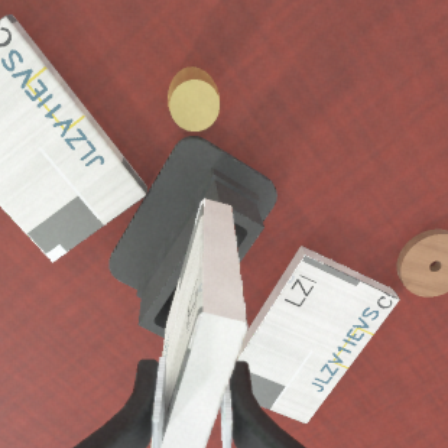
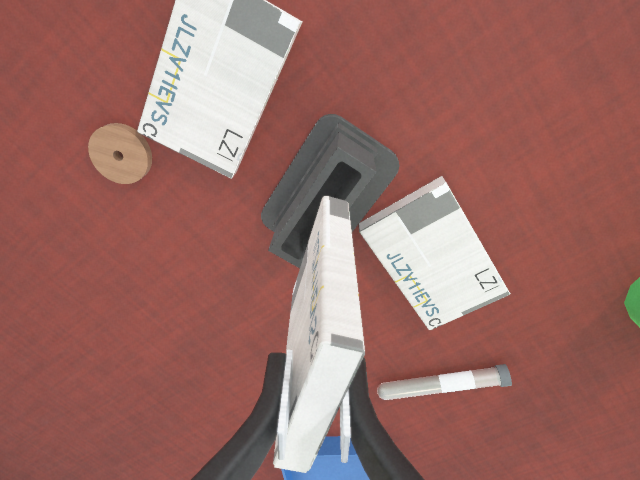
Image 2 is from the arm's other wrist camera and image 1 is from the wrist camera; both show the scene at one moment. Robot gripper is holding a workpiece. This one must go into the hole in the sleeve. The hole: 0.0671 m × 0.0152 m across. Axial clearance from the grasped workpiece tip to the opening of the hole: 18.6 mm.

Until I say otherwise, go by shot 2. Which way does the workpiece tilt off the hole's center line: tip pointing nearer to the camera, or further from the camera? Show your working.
If it were straight, the workpiece would be seen about 30° from end-on
It's seen about 32° from end-on
Its tail end leans 32 - 30 = 2° further from the camera, so its tip points nearer to the camera
So: nearer
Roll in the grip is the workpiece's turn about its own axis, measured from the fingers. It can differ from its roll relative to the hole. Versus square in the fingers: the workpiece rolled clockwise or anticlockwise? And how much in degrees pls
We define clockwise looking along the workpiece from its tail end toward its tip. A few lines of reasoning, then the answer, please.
Across its tip, its midline runs from (307, 247) to (330, 253)
Square in the fingers, that would run from (306, 249) to (330, 250)
So it's rolled about 14° clockwise
So: clockwise, 14°
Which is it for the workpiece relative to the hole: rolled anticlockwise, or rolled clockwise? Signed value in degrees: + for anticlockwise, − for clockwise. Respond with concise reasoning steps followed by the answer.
Across its tip, its midline runs from (307, 247) to (330, 253)
Matched to the hole, that would run from (308, 244) to (328, 255)
So it's rolled about 16° anticlockwise
So: 16
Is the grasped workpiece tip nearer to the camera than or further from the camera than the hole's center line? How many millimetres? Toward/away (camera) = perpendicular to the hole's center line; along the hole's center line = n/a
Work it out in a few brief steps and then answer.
Shot 2: tip at (318, 250), hole at (318, 213)
Shot 1: tip at (197, 270), hole at (198, 278)
Let g be the gap along the axis, d the offset away from shot 2's camera, and s the offset to the right in shot 2
s ≈ 2.8 mm
In shot 2 it looks 19.9 mm out along the axis: 0.42 g + 0.91 d - 0.01 s = 19.9
In shot 1 it looks -3.9 mm out along the axis: 0.45 g - 0.88 d - 0.17 s = -3.9
Solving: g = 18.5 mm, d = 13.4 mm
So: further, 13.4 mm
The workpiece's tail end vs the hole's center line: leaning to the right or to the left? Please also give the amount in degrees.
right, 3°
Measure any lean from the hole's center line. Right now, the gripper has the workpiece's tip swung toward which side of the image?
Left
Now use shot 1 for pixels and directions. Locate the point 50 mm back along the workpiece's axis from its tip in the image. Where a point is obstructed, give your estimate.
(195, 323)
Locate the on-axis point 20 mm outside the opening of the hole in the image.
(200, 298)
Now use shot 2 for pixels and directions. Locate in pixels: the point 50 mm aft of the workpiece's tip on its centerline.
(317, 309)
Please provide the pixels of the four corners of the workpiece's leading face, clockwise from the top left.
(323, 195), (348, 201), (314, 297), (292, 292)
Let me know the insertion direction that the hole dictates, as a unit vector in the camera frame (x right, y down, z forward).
[0.07, -0.47, 0.88]
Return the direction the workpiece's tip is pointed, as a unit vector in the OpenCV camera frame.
[0.02, -0.50, 0.86]
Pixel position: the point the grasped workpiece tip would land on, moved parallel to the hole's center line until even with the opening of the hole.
(320, 234)
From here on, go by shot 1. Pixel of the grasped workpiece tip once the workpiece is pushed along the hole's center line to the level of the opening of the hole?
(196, 253)
